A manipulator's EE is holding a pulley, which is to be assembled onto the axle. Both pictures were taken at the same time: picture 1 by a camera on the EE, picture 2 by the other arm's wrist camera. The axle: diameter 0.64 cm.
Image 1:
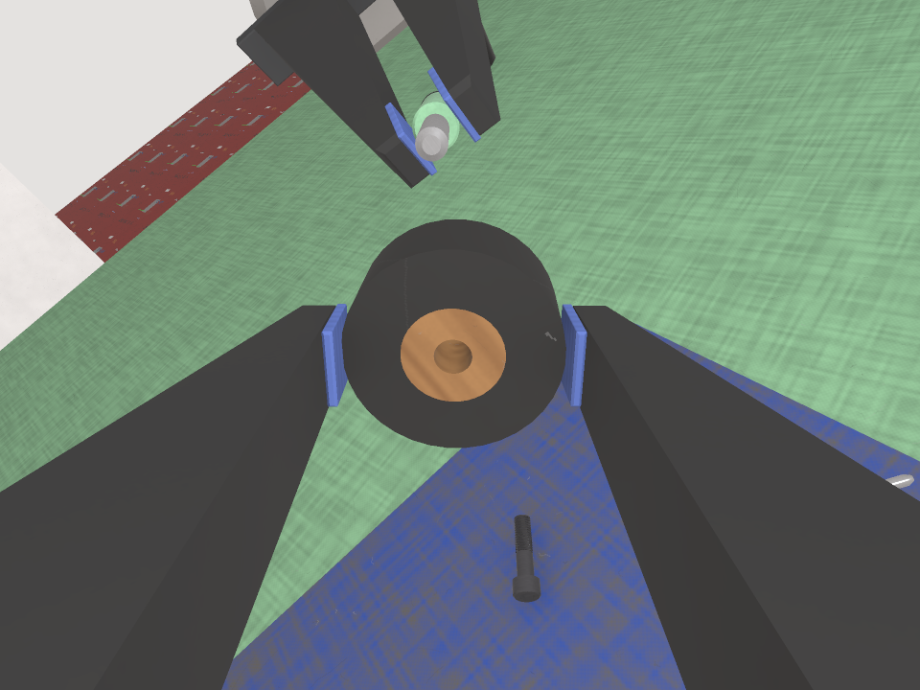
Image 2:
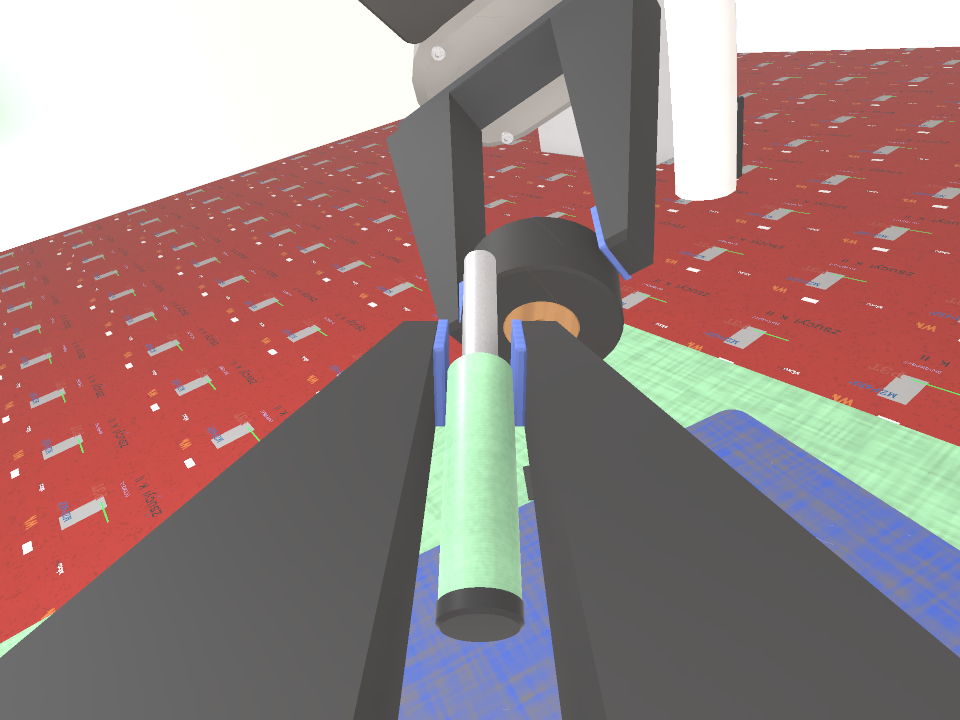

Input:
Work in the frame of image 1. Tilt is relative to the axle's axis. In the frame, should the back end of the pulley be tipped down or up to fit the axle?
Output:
up

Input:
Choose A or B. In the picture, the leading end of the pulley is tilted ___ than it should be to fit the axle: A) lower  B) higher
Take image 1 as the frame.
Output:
B

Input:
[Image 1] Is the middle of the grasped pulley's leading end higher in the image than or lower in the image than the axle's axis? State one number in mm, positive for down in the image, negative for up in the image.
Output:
31.4

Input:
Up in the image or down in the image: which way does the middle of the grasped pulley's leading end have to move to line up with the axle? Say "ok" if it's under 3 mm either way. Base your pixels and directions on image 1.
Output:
up

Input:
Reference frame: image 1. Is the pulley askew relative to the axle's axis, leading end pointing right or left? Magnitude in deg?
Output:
3 degrees right

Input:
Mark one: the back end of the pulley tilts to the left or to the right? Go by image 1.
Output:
left
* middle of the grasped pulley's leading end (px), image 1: [457, 313]
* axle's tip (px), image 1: [431, 145]
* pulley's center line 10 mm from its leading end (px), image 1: [455, 336]
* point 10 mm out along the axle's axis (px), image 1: [429, 153]
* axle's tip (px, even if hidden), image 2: [480, 257]
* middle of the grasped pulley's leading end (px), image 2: [541, 329]
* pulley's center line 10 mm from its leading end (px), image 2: [541, 300]
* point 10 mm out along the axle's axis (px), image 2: [480, 227]
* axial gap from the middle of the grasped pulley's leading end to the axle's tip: 7.3 mm
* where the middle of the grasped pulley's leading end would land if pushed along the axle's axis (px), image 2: [543, 351]
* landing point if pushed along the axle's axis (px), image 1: [457, 300]
